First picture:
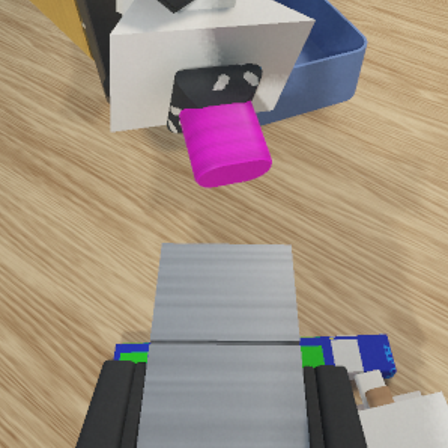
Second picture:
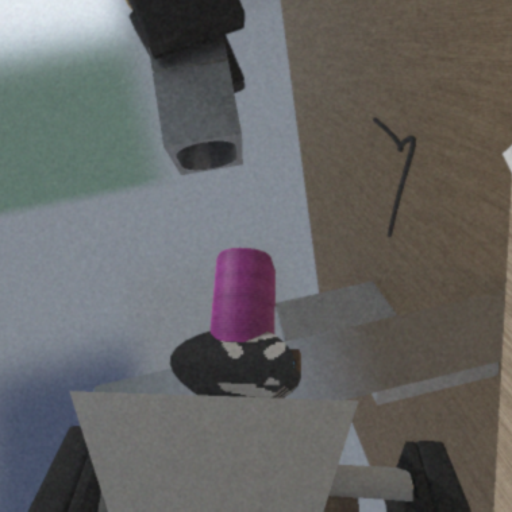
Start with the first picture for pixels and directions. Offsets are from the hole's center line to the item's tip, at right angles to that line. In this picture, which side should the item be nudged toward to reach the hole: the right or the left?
It should be nudged toward the left.
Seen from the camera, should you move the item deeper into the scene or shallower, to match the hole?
Shallower
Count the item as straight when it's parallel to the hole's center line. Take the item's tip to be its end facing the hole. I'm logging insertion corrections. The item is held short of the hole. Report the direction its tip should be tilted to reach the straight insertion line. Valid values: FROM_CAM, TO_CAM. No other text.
TO_CAM
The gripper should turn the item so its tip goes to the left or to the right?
So the tip goes to the left.
